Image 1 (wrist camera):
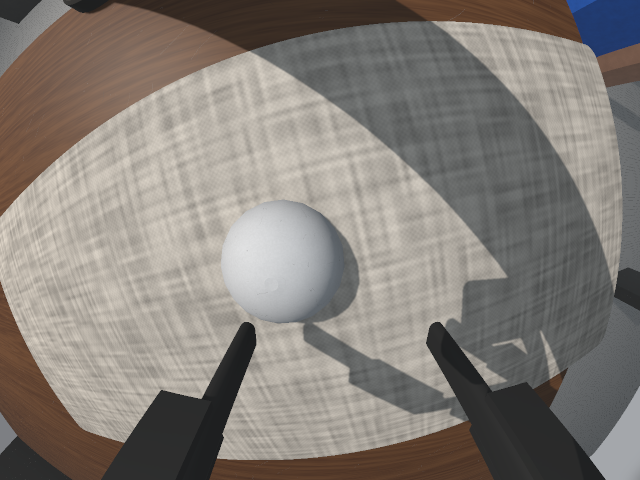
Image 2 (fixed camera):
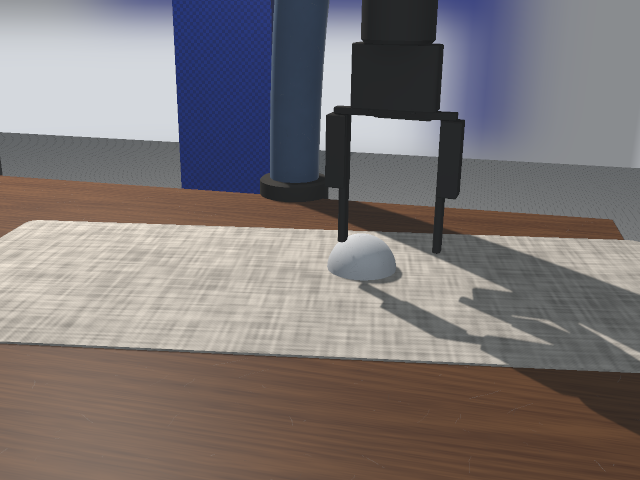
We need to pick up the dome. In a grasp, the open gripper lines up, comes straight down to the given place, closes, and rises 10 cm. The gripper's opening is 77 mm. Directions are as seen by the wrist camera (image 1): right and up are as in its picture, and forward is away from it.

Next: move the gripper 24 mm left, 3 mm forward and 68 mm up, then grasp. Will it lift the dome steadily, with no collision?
No.

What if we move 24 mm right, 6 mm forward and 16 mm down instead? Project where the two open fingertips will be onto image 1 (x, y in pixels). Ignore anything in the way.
(310, 365) and (461, 356)

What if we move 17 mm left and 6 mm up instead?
(218, 320) and (392, 325)
